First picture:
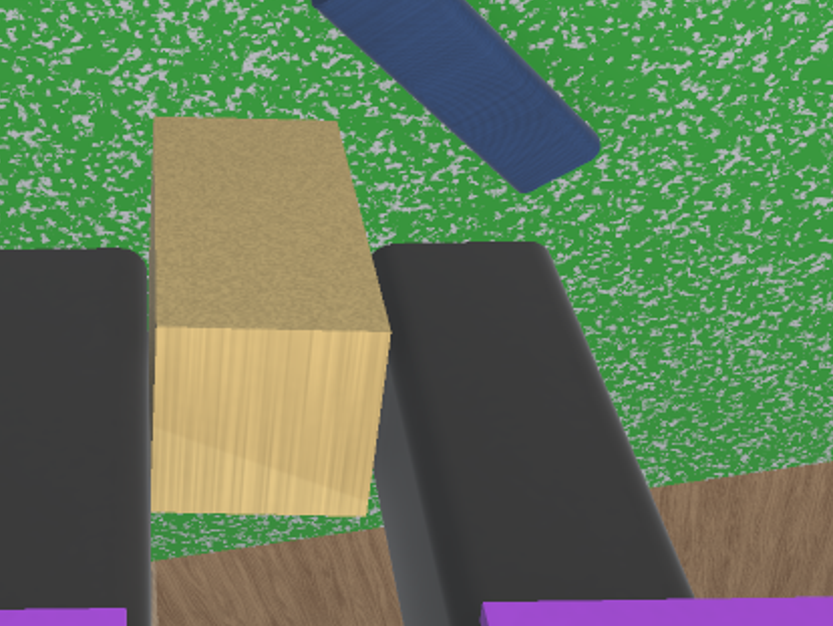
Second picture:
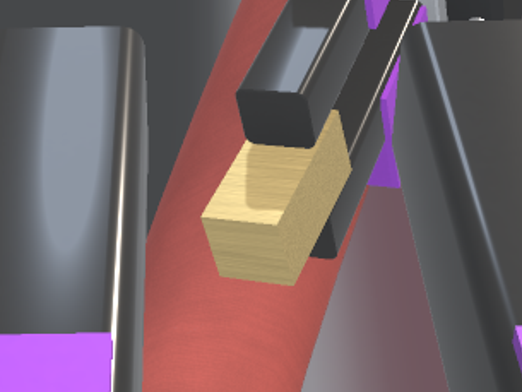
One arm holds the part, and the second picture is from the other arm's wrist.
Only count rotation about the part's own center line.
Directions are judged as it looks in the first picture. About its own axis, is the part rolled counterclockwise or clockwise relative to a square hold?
Clockwise
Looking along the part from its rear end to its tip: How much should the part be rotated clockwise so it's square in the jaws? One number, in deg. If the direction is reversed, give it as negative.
-2
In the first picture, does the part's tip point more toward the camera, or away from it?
Away
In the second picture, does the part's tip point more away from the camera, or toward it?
Toward
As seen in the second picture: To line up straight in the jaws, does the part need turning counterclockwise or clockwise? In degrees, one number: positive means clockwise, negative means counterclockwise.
2
